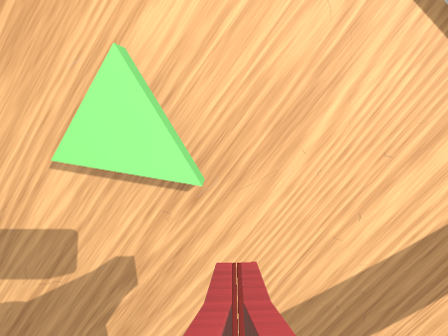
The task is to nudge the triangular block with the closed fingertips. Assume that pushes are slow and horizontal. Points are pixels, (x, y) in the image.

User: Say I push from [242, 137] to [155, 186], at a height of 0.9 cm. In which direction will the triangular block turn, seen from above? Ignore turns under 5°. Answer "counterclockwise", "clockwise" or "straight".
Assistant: clockwise
